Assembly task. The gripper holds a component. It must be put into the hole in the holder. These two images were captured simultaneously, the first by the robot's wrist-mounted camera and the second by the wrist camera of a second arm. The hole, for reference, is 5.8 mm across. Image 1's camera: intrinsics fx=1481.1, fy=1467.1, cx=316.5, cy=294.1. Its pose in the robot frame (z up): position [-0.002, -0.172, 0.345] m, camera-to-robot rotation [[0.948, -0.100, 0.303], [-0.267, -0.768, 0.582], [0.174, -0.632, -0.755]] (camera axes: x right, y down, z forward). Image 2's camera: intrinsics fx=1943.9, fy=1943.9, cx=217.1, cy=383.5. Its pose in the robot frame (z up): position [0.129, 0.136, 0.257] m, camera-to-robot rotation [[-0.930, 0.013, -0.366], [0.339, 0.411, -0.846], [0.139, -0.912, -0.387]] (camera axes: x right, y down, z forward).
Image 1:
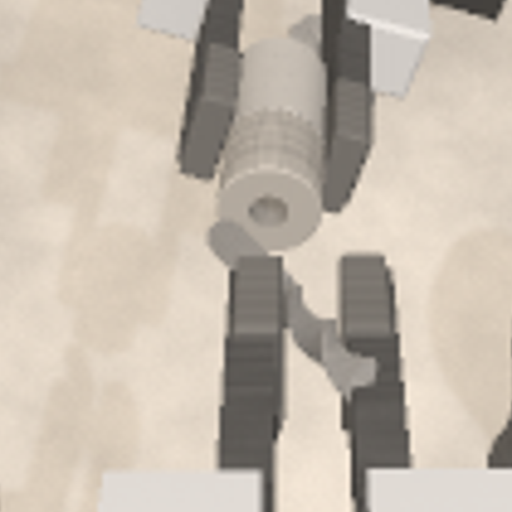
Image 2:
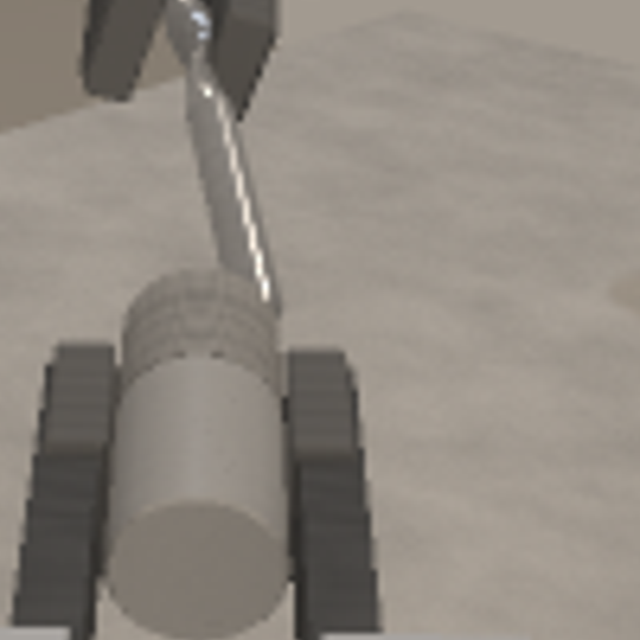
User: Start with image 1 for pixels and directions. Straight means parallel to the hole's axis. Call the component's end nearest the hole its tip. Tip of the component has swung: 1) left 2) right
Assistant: 1
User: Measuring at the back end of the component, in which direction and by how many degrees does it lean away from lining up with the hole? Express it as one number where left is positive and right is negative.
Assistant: -16°
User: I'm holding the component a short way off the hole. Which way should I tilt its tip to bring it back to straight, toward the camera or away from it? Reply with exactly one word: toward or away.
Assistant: toward
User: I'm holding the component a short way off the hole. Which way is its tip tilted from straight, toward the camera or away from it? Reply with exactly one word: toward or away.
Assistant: away
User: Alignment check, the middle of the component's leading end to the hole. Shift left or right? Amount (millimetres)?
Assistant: right, 6.2 mm
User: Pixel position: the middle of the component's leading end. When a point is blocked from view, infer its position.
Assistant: (224, 236)
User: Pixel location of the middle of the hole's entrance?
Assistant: (269, 212)
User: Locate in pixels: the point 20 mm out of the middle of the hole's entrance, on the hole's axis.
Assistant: (262, 297)
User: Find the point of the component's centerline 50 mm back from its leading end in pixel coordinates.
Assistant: (330, 347)
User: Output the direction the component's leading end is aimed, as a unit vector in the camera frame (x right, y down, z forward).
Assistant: [-0.30, -0.29, 0.91]
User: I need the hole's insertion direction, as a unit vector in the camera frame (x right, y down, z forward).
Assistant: [0.02, -0.64, 0.77]
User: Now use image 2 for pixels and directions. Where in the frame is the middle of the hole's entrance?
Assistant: (201, 333)
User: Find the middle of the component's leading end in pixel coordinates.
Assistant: (259, 316)
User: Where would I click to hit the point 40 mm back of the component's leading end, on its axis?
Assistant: (189, 26)
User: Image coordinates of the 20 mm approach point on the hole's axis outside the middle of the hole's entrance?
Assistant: (202, 238)
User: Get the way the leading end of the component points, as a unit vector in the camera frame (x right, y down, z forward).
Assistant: [0.19, 0.85, -0.50]
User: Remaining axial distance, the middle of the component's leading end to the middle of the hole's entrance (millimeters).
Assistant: 6.4 mm
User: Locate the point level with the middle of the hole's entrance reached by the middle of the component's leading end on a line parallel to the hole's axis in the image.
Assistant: (260, 349)
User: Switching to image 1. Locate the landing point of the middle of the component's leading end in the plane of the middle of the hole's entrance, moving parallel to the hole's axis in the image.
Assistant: (227, 210)
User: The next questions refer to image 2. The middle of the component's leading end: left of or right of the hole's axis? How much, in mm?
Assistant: right, 6.0 mm
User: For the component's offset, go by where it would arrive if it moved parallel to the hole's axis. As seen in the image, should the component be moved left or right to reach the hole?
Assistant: Left
